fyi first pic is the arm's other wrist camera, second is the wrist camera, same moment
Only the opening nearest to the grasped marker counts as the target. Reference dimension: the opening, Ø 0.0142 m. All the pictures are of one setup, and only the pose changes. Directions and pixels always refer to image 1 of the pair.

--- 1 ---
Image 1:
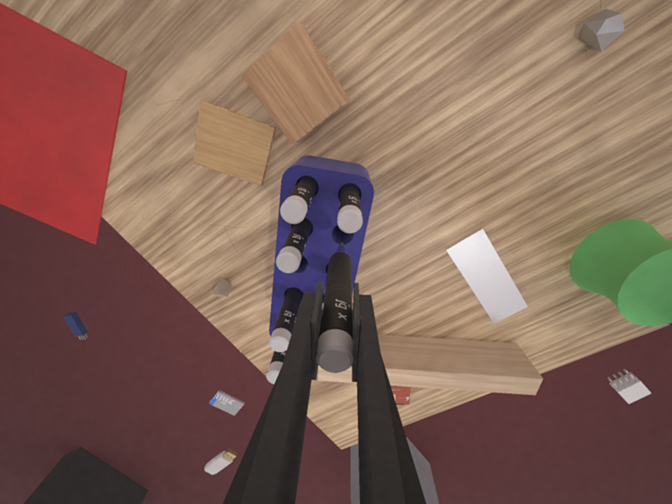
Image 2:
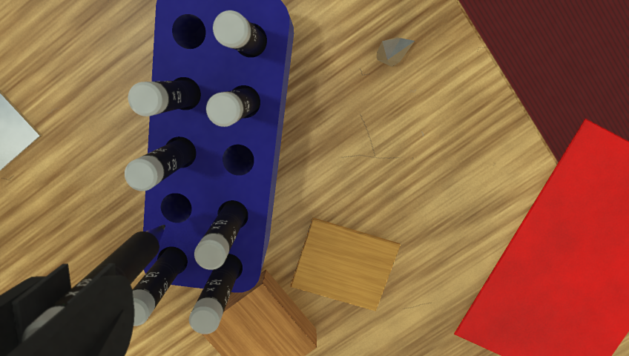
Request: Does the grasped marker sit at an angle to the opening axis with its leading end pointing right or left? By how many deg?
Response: 0 degrees
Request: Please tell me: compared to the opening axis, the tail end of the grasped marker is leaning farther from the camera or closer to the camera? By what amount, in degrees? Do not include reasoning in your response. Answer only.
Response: 0 degrees
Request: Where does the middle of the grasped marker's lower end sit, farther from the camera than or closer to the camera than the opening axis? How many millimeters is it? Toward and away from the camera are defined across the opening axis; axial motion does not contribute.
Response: closer, 2.2 mm
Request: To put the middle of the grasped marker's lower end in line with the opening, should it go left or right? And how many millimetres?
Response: right, 0.3 mm
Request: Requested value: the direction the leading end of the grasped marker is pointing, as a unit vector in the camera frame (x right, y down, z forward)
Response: [0.04, -0.43, 0.90]

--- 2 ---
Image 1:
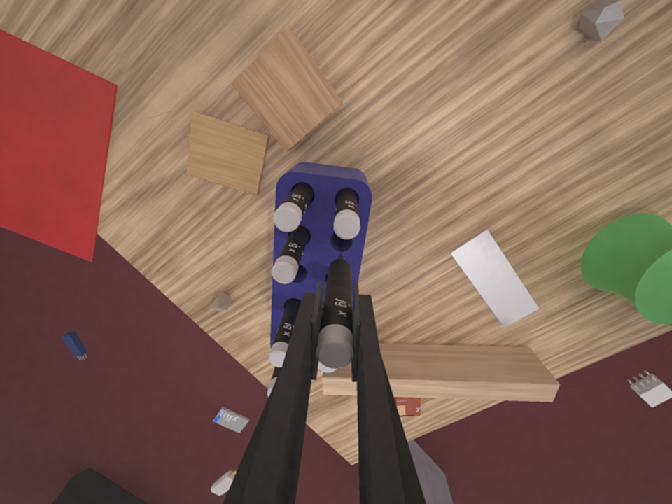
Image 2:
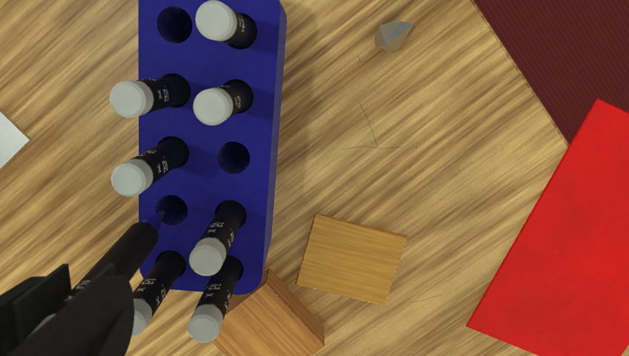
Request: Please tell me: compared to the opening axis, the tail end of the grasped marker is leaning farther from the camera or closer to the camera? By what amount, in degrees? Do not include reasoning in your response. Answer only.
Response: closer, 4 degrees
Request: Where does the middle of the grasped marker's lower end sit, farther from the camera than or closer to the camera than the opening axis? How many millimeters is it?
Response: farther, 3.0 mm
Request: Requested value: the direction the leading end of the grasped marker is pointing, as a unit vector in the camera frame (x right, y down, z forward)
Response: [0.04, -0.34, 0.94]

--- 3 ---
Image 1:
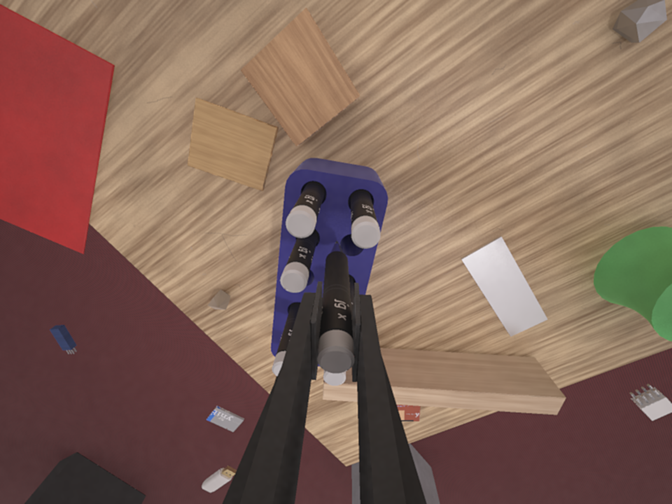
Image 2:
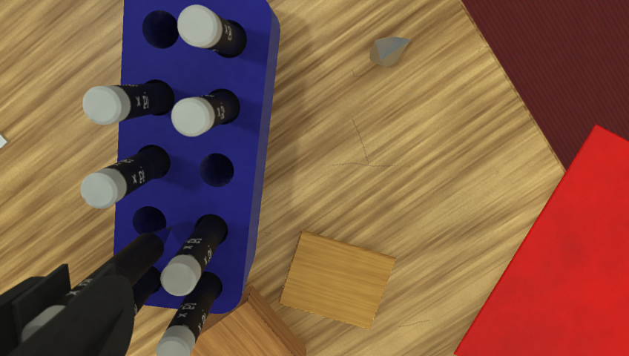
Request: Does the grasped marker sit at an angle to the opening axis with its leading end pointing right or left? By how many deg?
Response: left, 2 degrees
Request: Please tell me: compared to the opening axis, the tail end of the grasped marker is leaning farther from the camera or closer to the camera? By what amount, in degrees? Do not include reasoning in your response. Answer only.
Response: farther, 1 degree
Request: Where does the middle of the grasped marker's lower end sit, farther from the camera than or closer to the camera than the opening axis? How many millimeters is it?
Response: closer, 2.3 mm
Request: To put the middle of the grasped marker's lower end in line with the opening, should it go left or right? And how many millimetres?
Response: right, 8.8 mm
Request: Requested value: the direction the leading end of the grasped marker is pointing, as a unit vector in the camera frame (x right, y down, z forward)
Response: [0.01, -0.44, 0.90]

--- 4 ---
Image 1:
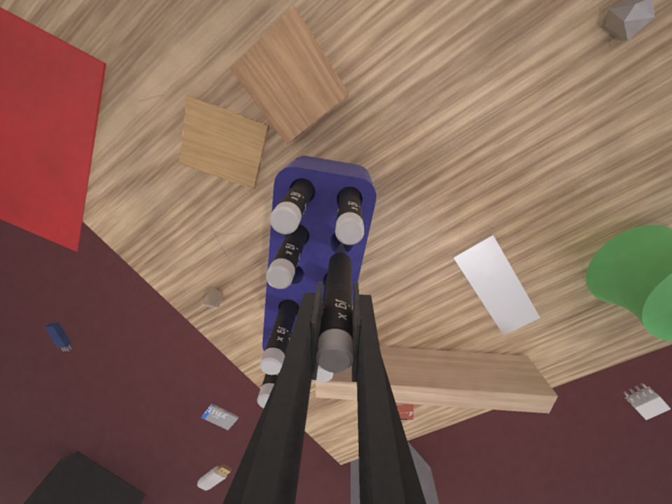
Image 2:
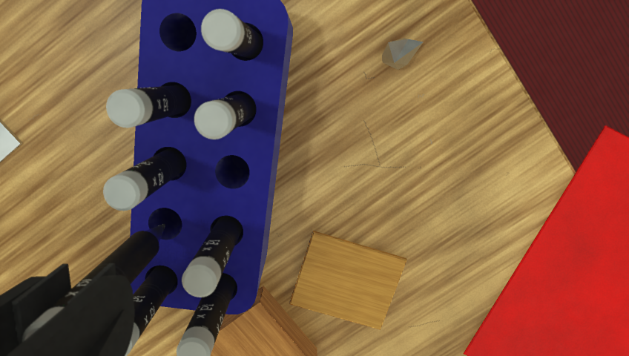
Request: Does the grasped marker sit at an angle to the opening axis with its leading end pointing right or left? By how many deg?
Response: 0 degrees
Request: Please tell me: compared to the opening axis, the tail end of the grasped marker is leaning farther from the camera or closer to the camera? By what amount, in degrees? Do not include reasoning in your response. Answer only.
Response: 0 degrees
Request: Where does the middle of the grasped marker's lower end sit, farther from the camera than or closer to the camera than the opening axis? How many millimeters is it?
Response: 0.0 mm
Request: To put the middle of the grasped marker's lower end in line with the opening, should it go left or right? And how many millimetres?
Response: 0.0 mm
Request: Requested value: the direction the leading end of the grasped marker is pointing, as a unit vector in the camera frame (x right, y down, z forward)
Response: [0.04, -0.42, 0.91]

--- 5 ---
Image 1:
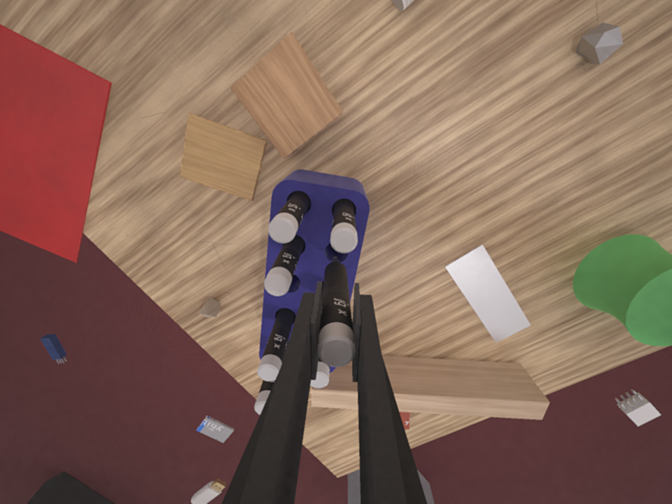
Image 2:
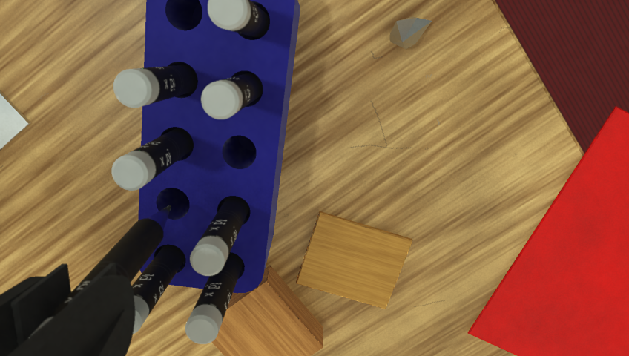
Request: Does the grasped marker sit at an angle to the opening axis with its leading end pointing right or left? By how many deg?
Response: left, 1 degree
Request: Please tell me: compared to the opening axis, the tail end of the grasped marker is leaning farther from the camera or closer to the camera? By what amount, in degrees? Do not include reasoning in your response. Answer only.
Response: closer, 5 degrees
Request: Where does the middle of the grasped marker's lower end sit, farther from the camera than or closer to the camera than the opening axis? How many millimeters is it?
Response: farther, 0.6 mm
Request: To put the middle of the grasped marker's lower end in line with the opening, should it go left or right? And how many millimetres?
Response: right, 0.5 mm
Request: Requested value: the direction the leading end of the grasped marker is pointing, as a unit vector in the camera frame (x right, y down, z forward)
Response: [0.00, -0.30, 0.95]

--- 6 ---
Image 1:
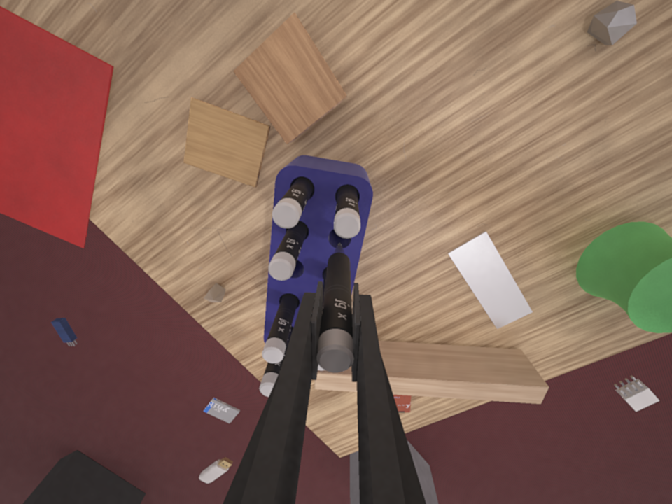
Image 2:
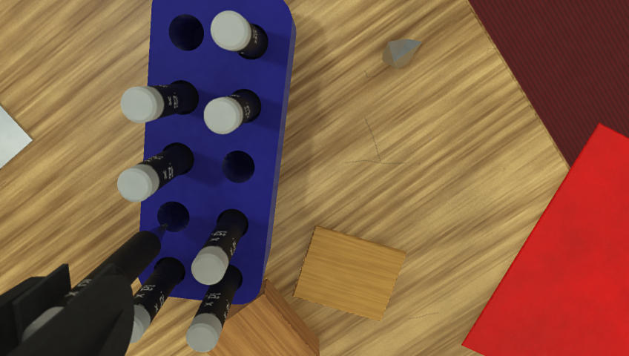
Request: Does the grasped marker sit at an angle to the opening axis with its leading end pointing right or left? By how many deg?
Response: left, 1 degree
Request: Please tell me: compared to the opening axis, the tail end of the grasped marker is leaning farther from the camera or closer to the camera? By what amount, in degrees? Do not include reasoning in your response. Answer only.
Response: 0 degrees
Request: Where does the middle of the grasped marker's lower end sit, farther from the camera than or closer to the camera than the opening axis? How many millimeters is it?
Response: closer, 0.5 mm
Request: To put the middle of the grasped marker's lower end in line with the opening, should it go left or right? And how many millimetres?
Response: left, 0.1 mm
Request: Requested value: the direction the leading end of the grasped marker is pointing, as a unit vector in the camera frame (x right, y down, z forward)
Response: [0.03, -0.42, 0.91]
